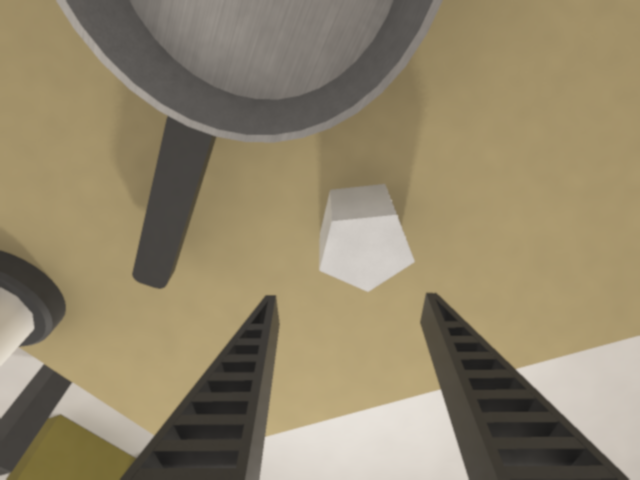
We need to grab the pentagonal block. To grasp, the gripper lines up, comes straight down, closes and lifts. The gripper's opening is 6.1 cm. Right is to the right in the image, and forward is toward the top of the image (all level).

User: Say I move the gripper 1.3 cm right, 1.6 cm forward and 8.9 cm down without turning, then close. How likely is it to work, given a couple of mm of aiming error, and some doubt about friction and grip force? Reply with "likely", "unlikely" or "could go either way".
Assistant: could go either way

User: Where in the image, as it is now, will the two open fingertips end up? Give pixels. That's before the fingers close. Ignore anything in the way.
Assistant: (313, 187) and (412, 185)

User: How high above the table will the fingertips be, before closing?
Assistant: 0.9 cm

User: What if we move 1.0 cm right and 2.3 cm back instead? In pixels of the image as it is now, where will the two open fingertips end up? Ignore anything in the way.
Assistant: (302, 345) and (435, 344)

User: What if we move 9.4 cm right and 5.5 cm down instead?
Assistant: (456, 238) and (567, 236)

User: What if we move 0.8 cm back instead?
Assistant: (279, 323) and (419, 321)

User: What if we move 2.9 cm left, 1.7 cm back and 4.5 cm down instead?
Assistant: (237, 273) and (346, 271)
